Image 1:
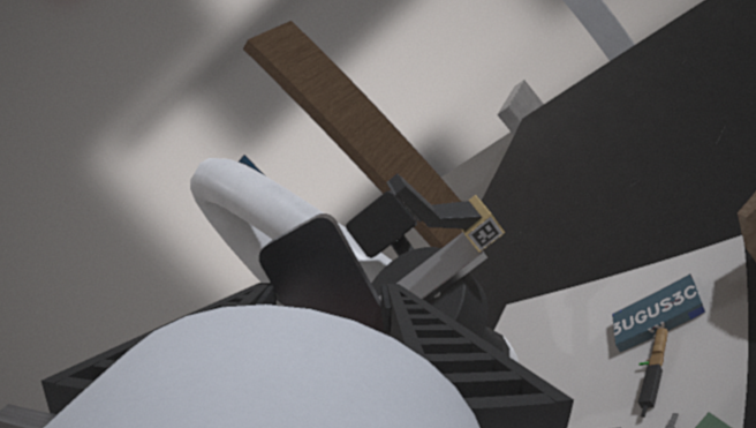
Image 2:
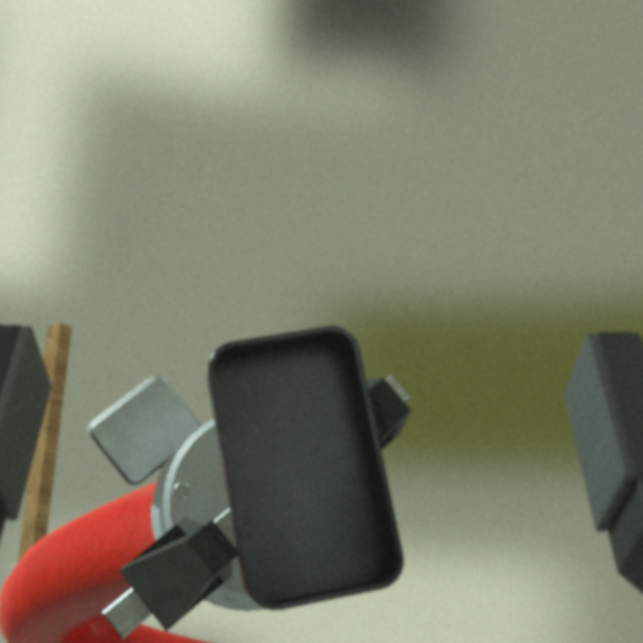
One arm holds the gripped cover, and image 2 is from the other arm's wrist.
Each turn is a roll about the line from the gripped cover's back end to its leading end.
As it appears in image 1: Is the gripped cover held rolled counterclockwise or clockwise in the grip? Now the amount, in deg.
counterclockwise, 29°
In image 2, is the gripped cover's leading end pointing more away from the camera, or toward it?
toward
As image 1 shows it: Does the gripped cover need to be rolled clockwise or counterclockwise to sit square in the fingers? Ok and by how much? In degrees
clockwise, 29°
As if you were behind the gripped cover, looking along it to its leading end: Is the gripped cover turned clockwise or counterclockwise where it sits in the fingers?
counterclockwise
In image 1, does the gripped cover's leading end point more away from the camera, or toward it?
away
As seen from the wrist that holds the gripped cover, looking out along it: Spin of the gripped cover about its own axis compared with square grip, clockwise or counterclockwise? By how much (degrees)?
counterclockwise, 29°
